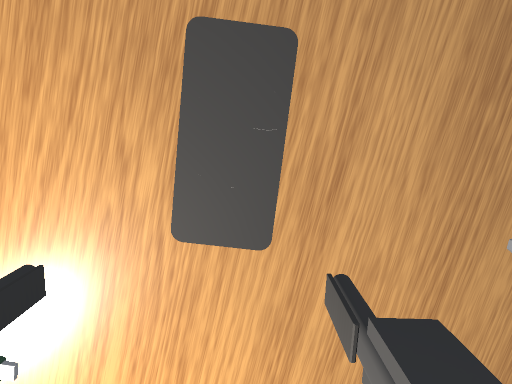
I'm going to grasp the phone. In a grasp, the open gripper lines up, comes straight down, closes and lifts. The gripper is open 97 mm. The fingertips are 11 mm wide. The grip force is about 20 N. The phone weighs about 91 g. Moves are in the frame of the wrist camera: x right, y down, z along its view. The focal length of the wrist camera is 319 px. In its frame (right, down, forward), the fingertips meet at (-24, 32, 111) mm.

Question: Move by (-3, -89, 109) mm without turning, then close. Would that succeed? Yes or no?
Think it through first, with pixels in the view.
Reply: Open fingertips: (145, 106) and (286, 112)
Their height above the table: 13 mm
Way in: clear.
Between the pads: nothing. They close 4 mm short of it.
Answer: No

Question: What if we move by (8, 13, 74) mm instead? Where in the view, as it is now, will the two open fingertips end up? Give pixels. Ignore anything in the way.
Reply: (144, 267) and (311, 272)

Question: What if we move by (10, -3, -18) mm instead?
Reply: (38, 285) and (370, 294)

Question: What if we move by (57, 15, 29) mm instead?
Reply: (219, 296) and (439, 302)

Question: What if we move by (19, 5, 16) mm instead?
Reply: (119, 282) and (363, 289)

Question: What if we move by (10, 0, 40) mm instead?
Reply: (122, 256) and (328, 263)

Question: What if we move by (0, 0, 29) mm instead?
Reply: (89, 261) and (310, 268)

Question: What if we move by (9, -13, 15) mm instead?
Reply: (94, 237) and (341, 244)

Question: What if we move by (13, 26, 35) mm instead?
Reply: (124, 316) and (336, 322)
